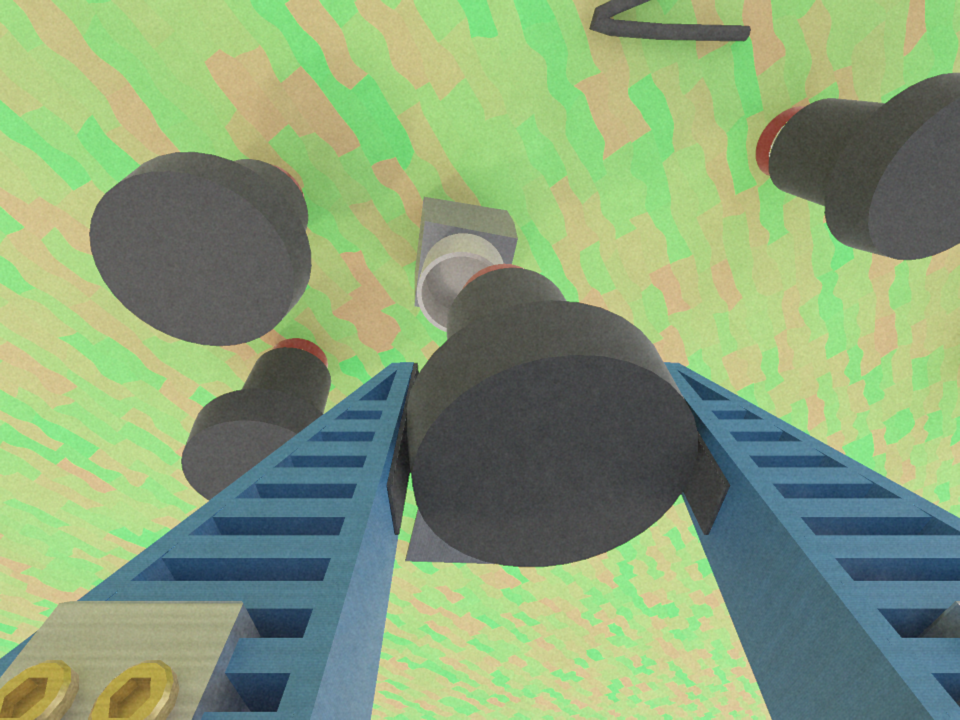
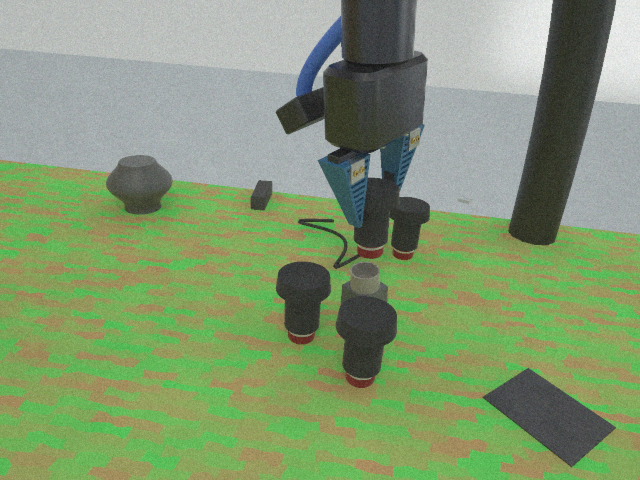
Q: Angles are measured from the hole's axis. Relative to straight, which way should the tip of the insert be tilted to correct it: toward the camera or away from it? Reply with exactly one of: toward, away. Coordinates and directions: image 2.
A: away

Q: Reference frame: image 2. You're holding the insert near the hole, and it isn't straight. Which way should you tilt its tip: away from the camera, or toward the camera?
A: away

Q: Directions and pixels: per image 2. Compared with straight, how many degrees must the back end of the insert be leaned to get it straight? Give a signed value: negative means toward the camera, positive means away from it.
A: -5°

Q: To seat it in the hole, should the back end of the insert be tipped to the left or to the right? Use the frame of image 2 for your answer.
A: left

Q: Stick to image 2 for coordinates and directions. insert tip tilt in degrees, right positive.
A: -2

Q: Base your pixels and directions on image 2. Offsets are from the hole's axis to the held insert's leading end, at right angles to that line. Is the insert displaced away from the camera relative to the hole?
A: Yes

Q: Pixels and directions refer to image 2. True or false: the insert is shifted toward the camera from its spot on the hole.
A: False

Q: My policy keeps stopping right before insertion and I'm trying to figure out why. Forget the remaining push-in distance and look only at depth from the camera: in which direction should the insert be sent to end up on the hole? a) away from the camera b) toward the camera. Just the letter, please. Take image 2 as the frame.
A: b

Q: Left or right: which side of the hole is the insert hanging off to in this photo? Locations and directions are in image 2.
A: right

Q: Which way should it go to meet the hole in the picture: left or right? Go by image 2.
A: Left
